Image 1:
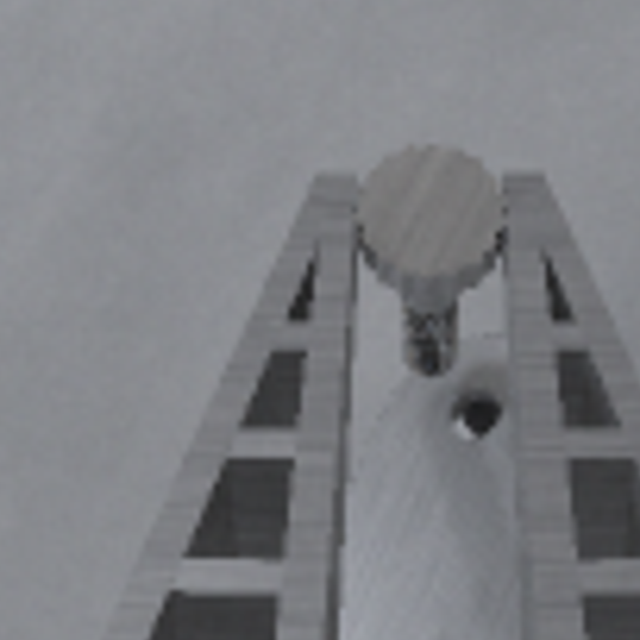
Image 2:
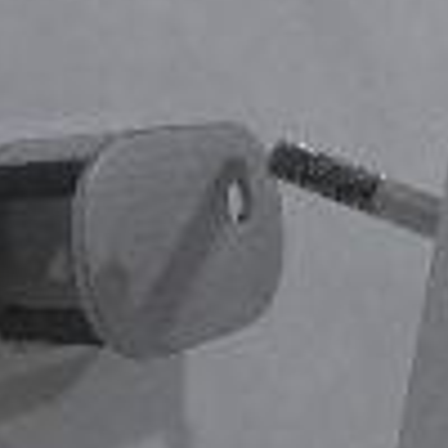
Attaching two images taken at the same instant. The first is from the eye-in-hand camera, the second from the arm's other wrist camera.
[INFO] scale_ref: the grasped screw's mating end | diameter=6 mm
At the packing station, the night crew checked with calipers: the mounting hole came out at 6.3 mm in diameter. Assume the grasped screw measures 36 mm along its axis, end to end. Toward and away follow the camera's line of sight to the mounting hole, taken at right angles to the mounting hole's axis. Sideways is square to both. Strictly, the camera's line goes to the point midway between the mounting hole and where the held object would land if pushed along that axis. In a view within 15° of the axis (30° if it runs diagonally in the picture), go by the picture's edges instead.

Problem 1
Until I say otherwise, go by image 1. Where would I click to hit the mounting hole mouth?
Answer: [474, 414]
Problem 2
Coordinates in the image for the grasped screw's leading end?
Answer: [430, 355]
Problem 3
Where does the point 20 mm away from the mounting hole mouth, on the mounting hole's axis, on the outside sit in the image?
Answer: [413, 328]
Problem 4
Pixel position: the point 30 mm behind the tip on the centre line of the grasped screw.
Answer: [430, 237]
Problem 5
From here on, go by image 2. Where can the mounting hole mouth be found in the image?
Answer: [240, 200]
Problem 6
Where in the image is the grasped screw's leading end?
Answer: [278, 157]
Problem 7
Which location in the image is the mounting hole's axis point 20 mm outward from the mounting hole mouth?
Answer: [358, 195]
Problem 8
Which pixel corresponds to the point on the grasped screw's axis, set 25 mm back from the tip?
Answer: [425, 214]
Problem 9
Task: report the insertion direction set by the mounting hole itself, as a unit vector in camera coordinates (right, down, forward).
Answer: [-0.91, 0.05, 0.41]
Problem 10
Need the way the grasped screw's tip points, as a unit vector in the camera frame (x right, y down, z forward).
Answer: [-0.88, -0.32, 0.36]
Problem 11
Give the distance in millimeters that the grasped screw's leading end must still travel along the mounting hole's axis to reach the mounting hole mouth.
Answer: 4.6 mm
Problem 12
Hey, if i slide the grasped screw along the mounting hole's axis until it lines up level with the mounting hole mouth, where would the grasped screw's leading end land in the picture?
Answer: [252, 159]
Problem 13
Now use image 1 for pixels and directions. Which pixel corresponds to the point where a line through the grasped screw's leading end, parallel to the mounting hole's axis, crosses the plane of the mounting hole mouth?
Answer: [444, 374]
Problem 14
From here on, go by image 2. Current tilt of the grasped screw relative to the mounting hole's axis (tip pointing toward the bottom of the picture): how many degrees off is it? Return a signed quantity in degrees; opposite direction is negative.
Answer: -21
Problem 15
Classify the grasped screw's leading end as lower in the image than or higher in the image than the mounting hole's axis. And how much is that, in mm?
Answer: higher, 6.0 mm
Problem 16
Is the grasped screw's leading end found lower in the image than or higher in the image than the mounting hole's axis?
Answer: higher
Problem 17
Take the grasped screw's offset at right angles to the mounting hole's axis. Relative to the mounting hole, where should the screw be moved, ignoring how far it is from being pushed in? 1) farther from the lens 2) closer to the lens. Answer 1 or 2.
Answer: 2
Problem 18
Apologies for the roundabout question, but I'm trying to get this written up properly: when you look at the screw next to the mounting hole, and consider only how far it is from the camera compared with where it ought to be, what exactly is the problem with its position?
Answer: It's too far from the camera
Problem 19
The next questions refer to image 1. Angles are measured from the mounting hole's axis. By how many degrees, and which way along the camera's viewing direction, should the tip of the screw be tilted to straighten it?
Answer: 17° toward the camera
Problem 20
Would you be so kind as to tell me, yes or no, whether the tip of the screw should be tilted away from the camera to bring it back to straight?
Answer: No
